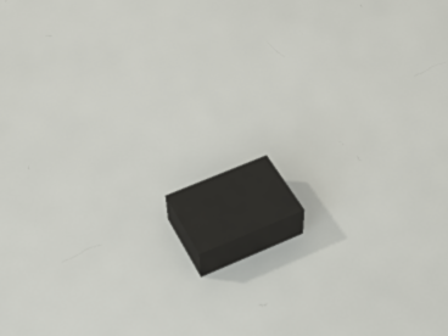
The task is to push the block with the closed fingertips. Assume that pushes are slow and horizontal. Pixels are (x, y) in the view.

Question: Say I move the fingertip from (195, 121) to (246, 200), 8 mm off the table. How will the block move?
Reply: It slides, and turns clockwise by about 40° (seen from above).
